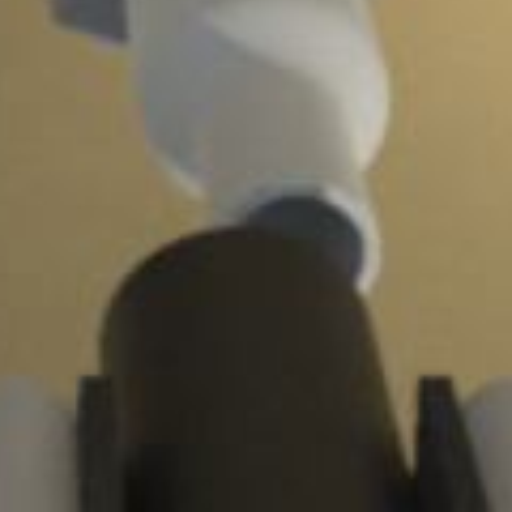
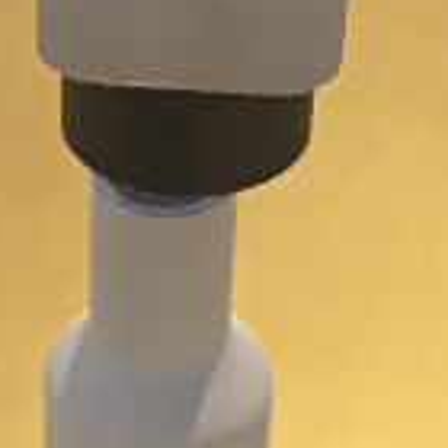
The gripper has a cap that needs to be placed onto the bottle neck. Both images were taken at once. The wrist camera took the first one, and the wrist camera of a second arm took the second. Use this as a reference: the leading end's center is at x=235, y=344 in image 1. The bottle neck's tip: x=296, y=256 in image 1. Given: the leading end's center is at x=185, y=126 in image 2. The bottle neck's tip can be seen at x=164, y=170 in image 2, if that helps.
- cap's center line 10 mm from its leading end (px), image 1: x=252, y=448
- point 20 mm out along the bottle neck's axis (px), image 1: x=339, y=456
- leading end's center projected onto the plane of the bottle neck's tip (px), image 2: x=182, y=210
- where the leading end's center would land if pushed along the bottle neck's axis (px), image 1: x=224, y=278

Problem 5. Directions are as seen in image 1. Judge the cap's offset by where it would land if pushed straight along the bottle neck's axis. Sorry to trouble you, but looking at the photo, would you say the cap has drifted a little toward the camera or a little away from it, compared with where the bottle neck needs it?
away

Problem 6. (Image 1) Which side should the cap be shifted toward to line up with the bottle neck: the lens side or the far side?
the lens side

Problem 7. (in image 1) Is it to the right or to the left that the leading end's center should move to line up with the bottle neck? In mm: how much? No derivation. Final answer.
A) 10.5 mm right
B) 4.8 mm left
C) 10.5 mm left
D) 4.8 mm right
D

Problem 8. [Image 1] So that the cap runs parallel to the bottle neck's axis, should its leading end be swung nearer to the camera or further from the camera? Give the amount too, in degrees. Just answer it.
0 deg

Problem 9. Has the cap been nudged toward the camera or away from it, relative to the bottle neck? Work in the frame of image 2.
Toward it

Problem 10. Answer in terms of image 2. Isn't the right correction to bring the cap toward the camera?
No
